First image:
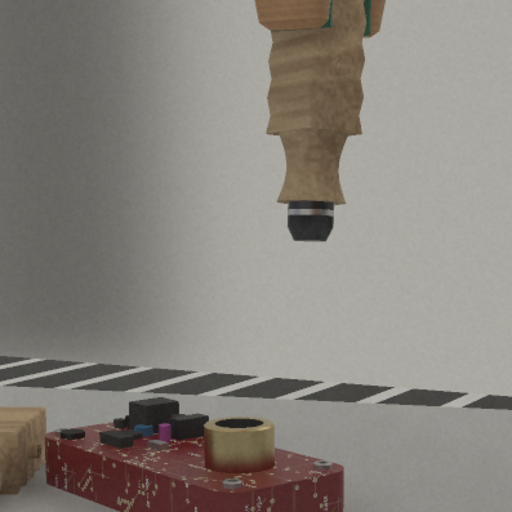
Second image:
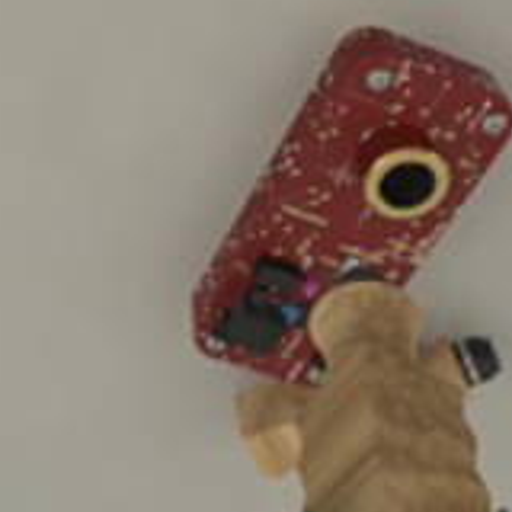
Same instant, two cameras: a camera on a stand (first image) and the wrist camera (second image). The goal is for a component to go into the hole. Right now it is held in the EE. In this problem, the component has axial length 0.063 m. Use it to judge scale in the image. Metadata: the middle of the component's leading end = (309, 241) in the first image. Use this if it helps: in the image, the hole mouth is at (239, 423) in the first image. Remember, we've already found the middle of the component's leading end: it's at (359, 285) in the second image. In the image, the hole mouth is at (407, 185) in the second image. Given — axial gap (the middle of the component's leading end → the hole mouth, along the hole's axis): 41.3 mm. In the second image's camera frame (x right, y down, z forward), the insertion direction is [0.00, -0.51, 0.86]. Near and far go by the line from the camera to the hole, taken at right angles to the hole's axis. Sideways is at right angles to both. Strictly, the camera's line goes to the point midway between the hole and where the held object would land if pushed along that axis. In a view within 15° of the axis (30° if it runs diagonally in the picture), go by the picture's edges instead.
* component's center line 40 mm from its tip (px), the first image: (316, 69)
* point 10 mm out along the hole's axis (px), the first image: (238, 380)
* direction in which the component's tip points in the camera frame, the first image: [-0.03, 1.00, 0.08]
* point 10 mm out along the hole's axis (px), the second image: (420, 215)
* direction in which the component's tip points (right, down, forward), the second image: [0.10, -0.51, 0.85]
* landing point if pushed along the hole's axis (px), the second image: (316, 145)
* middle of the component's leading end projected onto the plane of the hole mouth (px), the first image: (310, 412)

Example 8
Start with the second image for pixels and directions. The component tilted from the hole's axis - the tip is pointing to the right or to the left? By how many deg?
right, 6°

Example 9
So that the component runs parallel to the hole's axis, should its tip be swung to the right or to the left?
left

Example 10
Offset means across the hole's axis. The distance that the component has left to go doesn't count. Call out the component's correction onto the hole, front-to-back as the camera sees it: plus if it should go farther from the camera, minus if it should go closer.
+16.0 mm

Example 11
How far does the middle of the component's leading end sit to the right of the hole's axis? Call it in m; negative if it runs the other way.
-0.0134

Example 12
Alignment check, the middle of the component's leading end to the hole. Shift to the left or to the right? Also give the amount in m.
right, 0.0134 m
